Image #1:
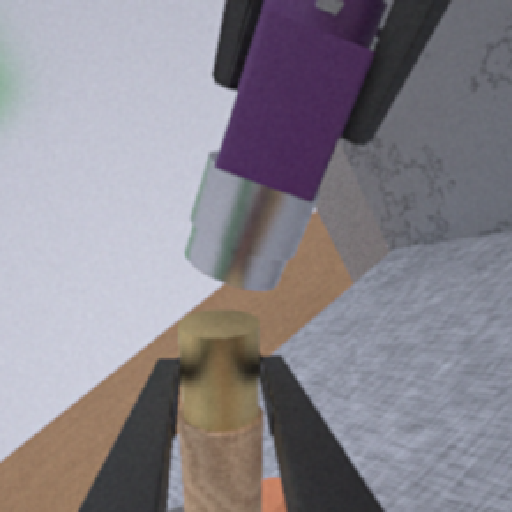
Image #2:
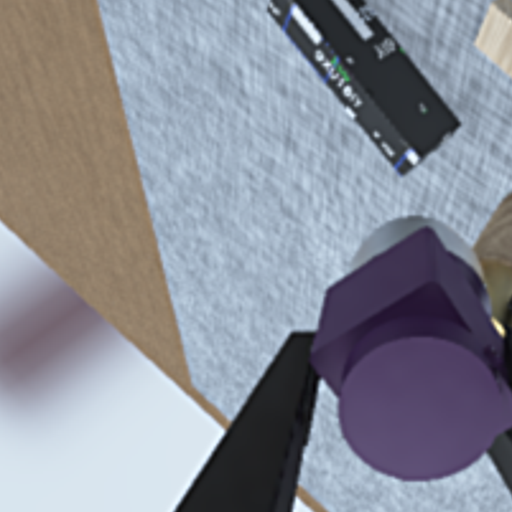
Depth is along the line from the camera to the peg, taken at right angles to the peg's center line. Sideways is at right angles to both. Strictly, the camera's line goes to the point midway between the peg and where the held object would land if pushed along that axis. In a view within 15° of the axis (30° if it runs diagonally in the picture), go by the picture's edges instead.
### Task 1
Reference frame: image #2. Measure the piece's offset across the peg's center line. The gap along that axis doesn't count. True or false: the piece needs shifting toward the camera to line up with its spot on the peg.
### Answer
False
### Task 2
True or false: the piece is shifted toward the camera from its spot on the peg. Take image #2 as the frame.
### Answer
True
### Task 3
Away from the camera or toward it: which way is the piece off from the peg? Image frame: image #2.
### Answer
toward
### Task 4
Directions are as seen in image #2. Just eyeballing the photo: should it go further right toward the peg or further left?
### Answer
It should go further right.
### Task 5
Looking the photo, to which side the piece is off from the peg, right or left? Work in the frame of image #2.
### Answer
Left
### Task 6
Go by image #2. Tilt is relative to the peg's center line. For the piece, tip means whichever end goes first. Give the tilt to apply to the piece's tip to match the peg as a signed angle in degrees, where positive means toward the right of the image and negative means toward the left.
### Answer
+13°
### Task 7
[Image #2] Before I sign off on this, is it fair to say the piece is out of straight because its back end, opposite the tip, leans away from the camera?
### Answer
No
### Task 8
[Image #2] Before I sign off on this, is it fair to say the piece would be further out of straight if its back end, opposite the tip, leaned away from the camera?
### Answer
No
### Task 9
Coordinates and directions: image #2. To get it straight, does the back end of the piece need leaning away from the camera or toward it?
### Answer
Away from the camera
